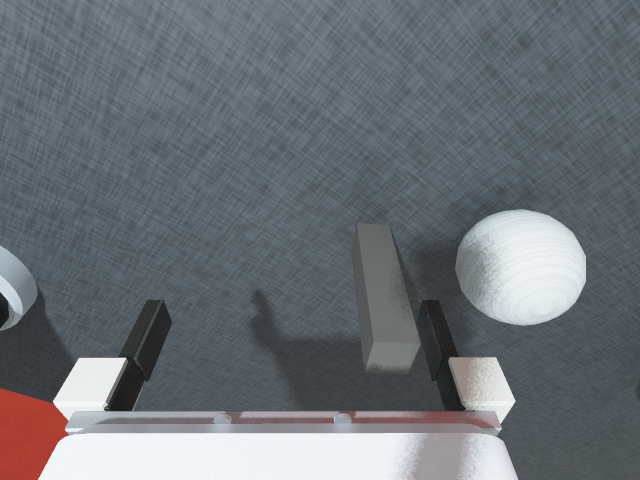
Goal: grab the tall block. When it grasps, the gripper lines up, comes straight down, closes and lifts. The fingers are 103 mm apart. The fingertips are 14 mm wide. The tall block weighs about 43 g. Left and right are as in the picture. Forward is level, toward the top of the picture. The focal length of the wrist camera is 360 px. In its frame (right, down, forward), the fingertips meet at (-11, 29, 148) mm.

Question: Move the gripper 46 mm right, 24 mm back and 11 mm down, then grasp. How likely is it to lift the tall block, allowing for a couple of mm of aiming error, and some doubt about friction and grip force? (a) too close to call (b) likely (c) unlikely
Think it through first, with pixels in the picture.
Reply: Open fingertips: (286, 325) and (502, 325)
Their height above the table: 80 mm
Way in: clear.
The fingers overlap it by 12 mm from their tips.
Width at the pads: 21 mm
Once gripped, the pads press on it head-on.
Weight: about 43 g
Center of mass: (378, 288), 9 mm horizontally from the middle of where it's gripped
The pads can hold that.
Answer: b
